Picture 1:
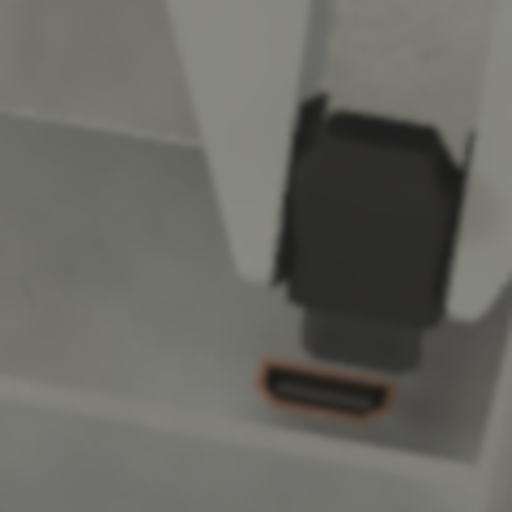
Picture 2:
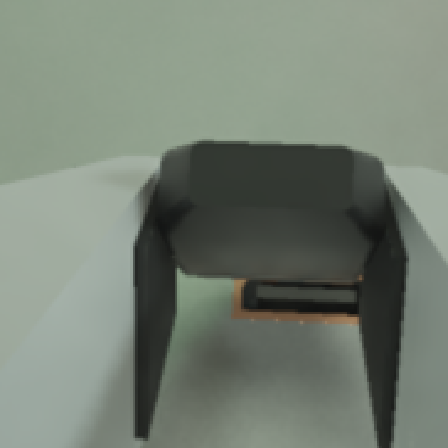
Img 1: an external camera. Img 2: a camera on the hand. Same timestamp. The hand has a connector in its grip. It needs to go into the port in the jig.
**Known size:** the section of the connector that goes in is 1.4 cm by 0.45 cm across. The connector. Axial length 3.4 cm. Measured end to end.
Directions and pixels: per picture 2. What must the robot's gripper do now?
Swing the connector's top 8.9 deg to the far side, pivoting on its tip. Shift the connector 4.2 mm right. Then push it straight in.
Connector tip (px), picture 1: (360, 356)
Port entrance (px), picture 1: (323, 392)
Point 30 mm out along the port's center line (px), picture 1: (329, 229)
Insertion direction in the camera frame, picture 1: [0.04, 0.58, 0.81]
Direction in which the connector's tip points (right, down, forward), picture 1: [0.00, 0.69, 0.72]
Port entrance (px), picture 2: (306, 291)
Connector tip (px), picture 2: (270, 260)
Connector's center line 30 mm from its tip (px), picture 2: (270, 188)
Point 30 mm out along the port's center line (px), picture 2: (323, 186)
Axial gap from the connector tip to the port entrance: 8.9 mm
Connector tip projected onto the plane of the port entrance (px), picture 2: (269, 286)
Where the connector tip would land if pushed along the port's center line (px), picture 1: (358, 402)
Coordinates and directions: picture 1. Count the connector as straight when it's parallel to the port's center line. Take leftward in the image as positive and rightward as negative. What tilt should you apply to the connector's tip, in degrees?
-2.0°
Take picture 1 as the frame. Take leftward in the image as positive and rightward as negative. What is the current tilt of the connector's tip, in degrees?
2.0°
